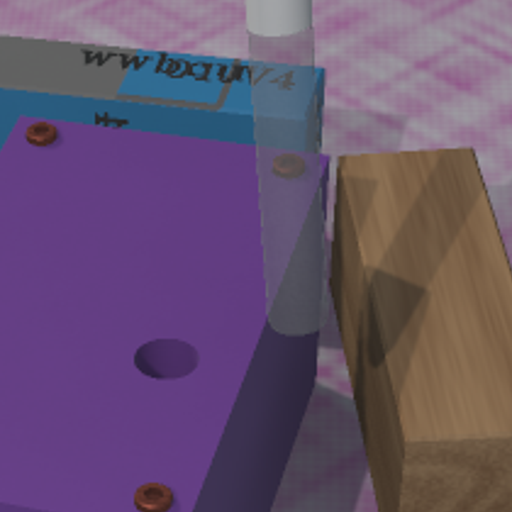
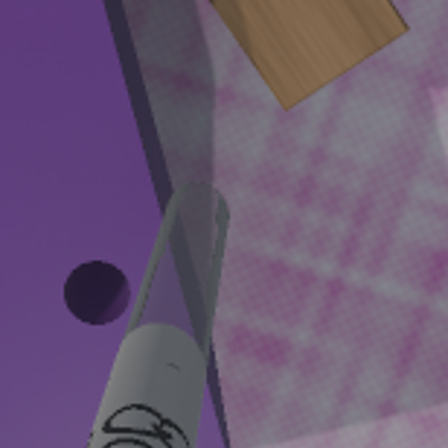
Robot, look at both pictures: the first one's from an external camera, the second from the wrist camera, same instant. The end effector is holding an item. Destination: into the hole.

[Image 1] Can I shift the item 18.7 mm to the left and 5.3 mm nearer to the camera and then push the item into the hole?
No. Swing the item's tail end 5° to the right and 9° nearer to the camera, pivoting on its tip. Then make that move, and slide it straight in.
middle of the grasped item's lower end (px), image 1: (298, 322)
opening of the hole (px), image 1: (166, 358)
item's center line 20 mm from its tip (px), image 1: (290, 198)
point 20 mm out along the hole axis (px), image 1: (166, 248)
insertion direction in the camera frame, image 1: [0.10, 0.73, 0.67]
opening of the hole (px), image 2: (97, 293)
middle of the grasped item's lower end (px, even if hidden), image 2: (198, 211)
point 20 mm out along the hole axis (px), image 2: (94, 374)
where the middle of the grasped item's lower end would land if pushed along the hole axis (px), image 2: (196, 202)
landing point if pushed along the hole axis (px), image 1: (297, 338)
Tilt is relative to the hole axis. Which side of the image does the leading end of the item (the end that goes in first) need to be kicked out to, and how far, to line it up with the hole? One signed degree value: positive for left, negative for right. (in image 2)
9°
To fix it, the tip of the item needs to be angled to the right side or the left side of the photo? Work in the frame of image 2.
It needs to be angled to the left side.
